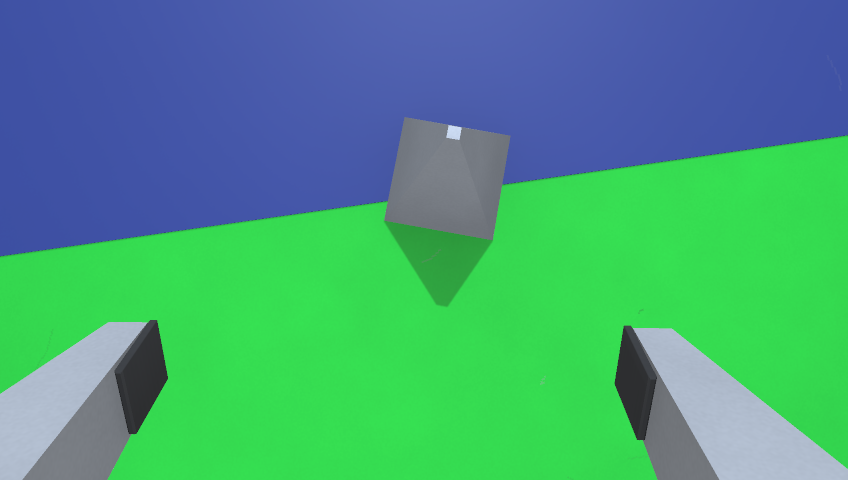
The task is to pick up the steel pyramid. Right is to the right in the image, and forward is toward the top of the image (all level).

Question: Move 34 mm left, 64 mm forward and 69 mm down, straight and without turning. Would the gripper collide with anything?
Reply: Yes.

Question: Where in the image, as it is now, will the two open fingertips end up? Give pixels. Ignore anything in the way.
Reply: (152, 136) and (430, 139)

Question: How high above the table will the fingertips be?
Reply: 36 mm

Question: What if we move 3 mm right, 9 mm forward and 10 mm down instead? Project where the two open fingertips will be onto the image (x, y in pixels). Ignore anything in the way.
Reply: (199, 302) and (616, 307)

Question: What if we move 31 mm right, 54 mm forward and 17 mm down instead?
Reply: (348, 105) and (725, 109)

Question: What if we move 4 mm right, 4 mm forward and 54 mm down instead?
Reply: (256, 335) and (574, 339)

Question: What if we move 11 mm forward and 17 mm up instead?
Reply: (127, 278) and (645, 284)

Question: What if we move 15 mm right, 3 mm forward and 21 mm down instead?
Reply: (269, 334) and (658, 338)

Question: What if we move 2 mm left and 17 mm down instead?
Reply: (185, 351) and (586, 356)
